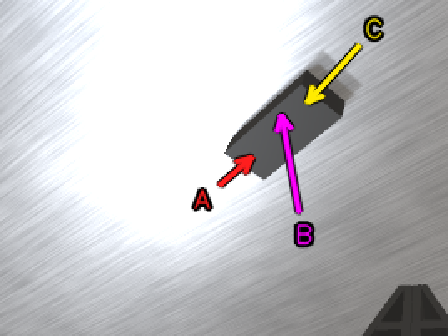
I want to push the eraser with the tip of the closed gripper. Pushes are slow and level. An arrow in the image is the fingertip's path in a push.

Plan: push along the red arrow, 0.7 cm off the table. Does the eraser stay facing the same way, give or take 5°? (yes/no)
yes
